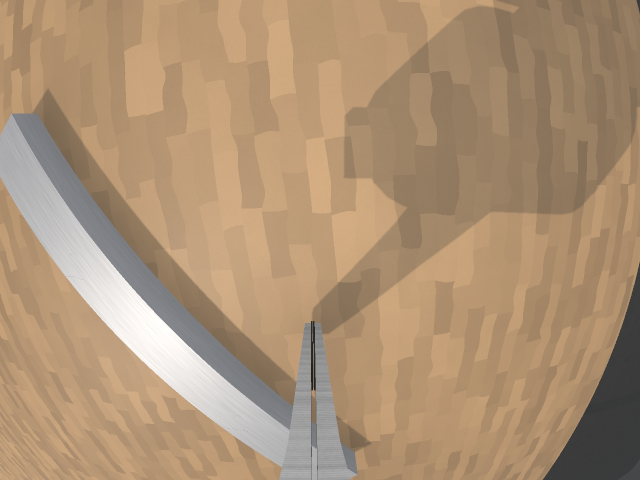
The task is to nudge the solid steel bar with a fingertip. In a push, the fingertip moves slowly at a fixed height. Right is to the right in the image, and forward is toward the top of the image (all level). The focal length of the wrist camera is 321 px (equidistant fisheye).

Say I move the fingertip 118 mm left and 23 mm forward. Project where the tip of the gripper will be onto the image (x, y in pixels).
(64, 276)

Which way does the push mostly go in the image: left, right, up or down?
left

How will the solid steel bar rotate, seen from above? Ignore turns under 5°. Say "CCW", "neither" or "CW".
CCW

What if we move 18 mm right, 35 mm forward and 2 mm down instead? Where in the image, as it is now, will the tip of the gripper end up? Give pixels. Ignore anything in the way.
(360, 250)

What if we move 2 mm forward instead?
(312, 329)

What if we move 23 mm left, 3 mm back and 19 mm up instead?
(251, 367)

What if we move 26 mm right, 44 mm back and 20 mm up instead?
(373, 434)
